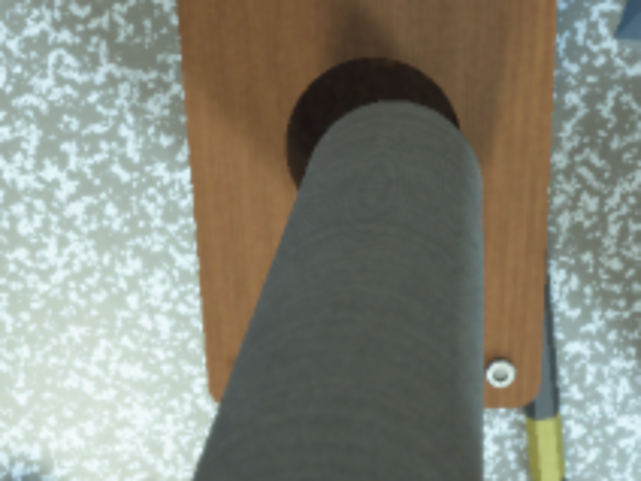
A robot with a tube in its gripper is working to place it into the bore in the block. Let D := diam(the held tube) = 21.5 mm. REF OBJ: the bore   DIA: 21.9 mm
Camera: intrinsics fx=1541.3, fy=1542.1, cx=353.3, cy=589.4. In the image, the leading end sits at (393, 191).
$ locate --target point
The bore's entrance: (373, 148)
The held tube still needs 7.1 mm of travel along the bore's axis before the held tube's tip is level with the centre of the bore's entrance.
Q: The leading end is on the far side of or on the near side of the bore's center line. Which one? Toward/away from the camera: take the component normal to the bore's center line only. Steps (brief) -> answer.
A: Leading end at (393, 191), bore at (373, 148)
Gap along the axis ≈ 7.1 mm
Pushed straight in, it lands at (394, 174)
Its miss has a component of 24.5 px to the far side
Scale that way ≈ 7.99 px/mm
Offset = 24.5 / 7.99 = 3.1 mm
=> Far side
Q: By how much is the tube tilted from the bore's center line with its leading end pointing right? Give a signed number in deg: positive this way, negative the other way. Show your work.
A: Leading end at (393, 191)
50 mm back along its center line: (367, 339)
If it were straight, that would be at (386, 358)
The difference has a component of 20.5 px left
At about 10.7 px/mm, that's 20.5 / 10.7 = 1.9 mm
Its back end leans asin(1.9 / 50) = 2° that way, so its leading end points right
=> 2
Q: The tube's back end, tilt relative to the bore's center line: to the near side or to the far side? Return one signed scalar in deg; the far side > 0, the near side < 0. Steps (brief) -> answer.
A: If it were straight, the tube would be seen about 18° from end-on
It's seen about 16° from end-on
Its back end leans 18 - 16 = 2° to the near side, so its leading end points to the far side
=> -2
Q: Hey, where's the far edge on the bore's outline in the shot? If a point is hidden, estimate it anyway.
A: (368, 233)
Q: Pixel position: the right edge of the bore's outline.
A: (461, 153)
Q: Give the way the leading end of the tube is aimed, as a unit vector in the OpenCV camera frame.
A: [0.07, -0.50, 0.86]
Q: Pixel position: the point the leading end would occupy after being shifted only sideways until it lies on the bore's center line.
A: (372, 165)
